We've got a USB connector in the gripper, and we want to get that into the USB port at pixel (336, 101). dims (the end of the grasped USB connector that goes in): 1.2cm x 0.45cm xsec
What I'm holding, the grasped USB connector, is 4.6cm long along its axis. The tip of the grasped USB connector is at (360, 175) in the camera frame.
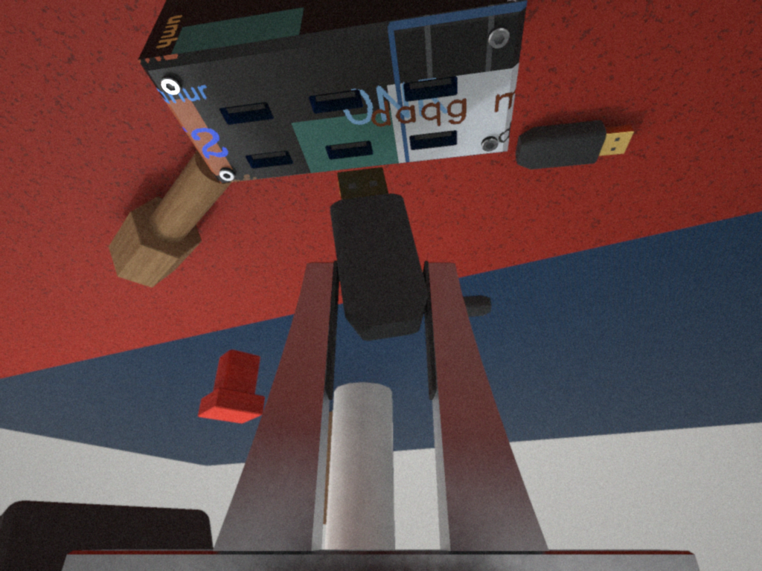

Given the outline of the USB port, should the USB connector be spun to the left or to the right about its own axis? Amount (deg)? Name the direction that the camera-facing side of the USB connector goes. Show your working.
Across its leading end, its midline runs from (337, 178) to (382, 172)
Matched to the USB port, that would run from (338, 180) to (382, 170)
So it's rolled about 9° to the right
Answer: 9 deg left
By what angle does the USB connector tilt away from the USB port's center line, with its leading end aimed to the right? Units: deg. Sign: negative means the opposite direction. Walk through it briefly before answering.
Leading end at (360, 175)
30 mm back along its center line: (378, 268)
If it were straight, that would be at (356, 271)
The difference has a component of 21.4 px to the right
At about 4.37 px/mm, that's 21.4 / 4.37 = 4.9 mm
Its back end leans asin(4.9 / 30) = 9° that way, so its leading end points to the left
Answer: -9
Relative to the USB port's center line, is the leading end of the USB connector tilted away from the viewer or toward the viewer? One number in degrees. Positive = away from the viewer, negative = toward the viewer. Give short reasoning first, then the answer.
Leading end at (360, 175)
30 mm back along its center line: (378, 268)
If it were straight, that would be at (356, 271)
The difference has a component of 2.1 px toward the viewer
At about 2.36 px/mm, that's 2.1 / 2.36 = 0.9 mm
Its back end leans asin(0.9 / 30) = 2° that way, so its leading end points away from the viewer
Answer: 2
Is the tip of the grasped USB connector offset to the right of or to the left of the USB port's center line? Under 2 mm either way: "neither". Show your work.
Leading end at (360, 175), USB port at (336, 101)
Gap along the axis ≈ 8.7 mm
Pushed straight in, it lands at (360, 151)
Its miss has a component of 27.5 px to the right
Scale that way ≈ 3.89 px/mm
Offset = 27.5 / 3.89 = 7.1 mm
Answer: Right
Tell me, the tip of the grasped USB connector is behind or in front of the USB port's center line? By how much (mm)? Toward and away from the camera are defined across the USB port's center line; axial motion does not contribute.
15.1 mm behind
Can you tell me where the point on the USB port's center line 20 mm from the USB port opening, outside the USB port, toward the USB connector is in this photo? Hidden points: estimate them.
(331, 160)
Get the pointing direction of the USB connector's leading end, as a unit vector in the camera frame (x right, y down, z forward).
[-0.17, -0.84, 0.51]
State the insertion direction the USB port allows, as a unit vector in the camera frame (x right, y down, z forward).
[0.00, -0.86, 0.51]
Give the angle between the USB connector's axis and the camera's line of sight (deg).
45
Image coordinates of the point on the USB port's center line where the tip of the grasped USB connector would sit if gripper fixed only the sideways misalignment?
(334, 126)
